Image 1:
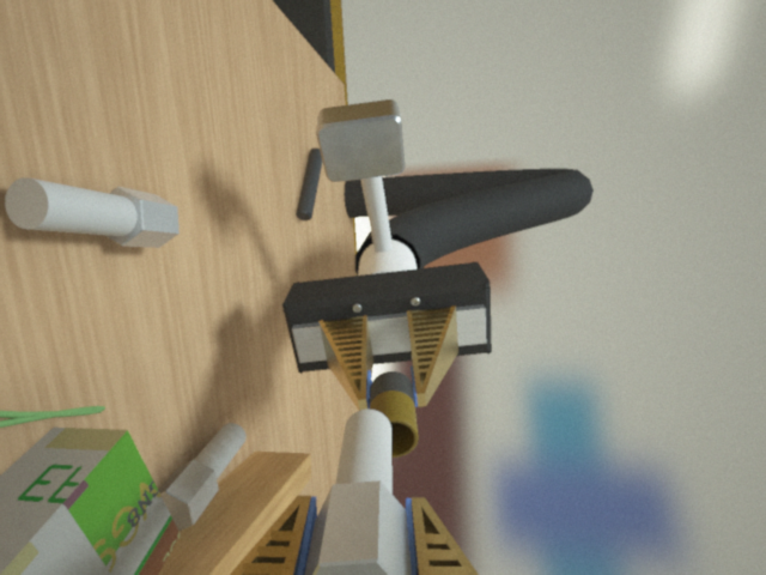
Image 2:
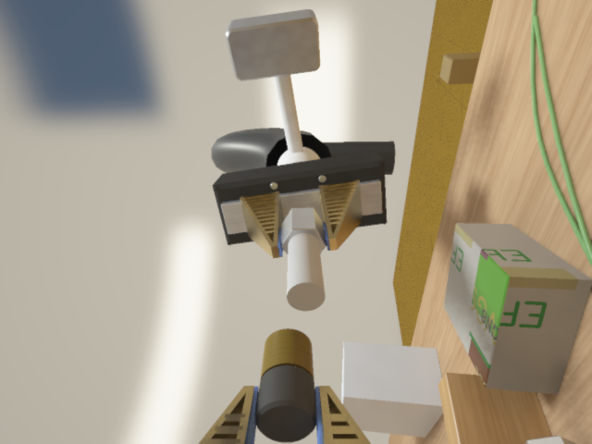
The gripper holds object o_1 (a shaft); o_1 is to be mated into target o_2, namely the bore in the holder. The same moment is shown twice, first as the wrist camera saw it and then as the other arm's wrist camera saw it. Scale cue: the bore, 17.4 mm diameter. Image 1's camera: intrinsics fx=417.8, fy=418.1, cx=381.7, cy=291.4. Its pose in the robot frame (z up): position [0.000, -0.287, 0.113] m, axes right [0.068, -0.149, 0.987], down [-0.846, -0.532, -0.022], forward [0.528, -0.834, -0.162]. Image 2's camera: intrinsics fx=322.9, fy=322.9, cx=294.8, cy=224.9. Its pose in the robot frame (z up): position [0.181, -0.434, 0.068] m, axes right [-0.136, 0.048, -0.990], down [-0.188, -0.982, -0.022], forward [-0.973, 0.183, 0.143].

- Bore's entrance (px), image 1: [393, 439]
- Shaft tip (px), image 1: [368, 429]
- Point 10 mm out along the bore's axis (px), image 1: [393, 458]
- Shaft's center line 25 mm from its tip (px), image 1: [364, 478]
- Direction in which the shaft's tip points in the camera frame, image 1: [0.01, -0.27, 0.96]
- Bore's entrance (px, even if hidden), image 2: [288, 346]
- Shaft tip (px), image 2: [306, 297]
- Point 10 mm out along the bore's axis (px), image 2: [288, 330]
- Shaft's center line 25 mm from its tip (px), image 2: [304, 262]
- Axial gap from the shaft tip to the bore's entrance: 12.0 mm
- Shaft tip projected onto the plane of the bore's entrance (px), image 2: [306, 315]
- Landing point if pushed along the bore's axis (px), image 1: [368, 408]
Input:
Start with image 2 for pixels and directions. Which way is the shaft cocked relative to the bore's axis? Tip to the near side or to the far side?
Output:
Far side
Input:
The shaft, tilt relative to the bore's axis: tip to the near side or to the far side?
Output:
Far side
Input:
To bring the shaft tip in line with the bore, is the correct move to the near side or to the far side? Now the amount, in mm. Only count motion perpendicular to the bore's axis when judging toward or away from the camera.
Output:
16.4 mm to the far side
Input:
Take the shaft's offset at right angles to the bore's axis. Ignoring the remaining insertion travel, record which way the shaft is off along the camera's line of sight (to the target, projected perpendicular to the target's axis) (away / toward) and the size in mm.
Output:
Toward, 16.4 mm
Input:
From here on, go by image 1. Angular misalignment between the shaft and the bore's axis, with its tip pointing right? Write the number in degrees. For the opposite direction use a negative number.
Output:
1
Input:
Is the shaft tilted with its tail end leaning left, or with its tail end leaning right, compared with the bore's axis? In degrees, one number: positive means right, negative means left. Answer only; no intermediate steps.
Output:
-1
